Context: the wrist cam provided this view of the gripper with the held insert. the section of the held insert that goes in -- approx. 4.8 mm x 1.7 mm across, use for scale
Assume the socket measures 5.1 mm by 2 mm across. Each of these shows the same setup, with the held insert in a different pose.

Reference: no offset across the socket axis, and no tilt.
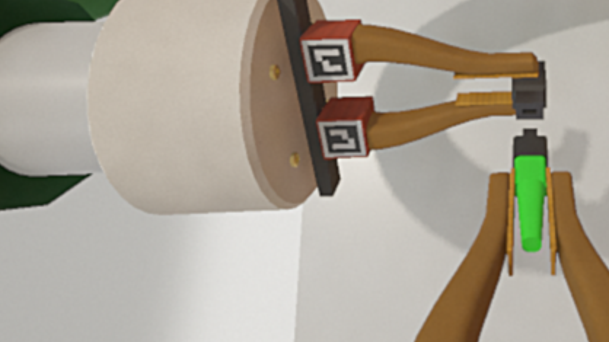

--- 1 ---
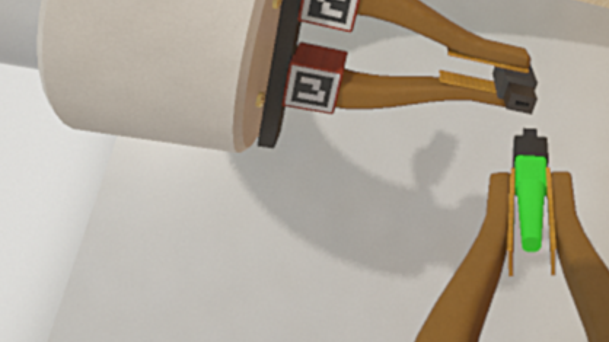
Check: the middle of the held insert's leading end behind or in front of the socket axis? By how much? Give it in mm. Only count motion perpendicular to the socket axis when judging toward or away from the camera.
0.0 mm
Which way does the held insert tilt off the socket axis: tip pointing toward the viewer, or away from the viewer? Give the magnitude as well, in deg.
3 degrees away
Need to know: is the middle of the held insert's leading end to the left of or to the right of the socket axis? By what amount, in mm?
0.0 mm
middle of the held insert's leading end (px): (529, 130)

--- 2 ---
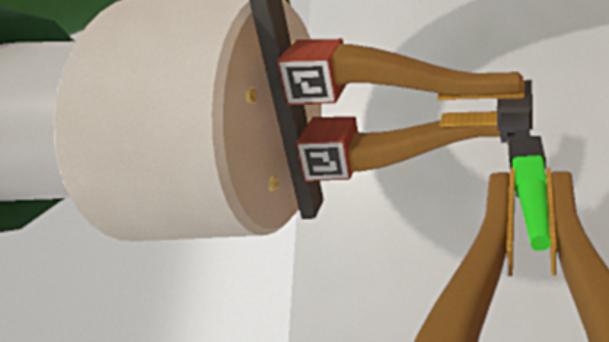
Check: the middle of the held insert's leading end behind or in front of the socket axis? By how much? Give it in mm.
4.2 mm in front
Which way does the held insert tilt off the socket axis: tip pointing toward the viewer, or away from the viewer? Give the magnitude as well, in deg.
1 degree away
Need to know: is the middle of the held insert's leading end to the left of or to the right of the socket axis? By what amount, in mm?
2.6 mm right
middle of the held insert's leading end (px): (522, 131)

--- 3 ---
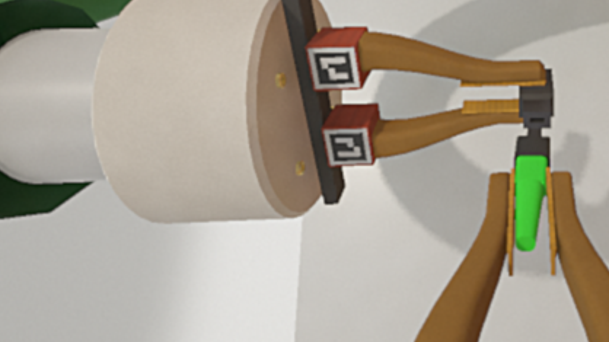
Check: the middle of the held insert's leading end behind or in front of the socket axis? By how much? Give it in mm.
2.0 mm in front
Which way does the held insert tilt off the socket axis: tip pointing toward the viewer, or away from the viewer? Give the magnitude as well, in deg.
1 degree away
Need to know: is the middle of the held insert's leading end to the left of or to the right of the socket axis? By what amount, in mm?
0.9 mm left
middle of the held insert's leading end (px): (534, 130)

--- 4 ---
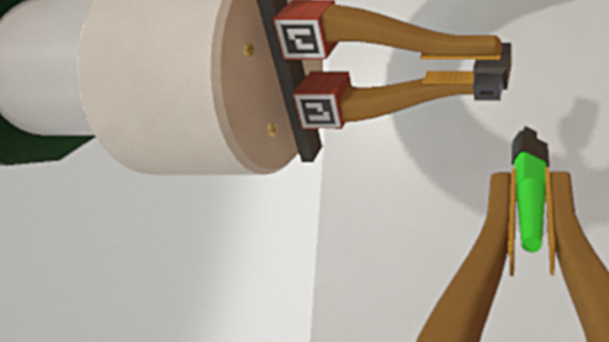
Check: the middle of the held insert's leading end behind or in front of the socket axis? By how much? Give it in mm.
3.1 mm in front
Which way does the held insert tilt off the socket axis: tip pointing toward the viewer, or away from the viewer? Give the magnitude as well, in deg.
5 degrees away
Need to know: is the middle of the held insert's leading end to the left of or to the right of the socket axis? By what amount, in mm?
16.5 mm right
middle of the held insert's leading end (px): (530, 130)
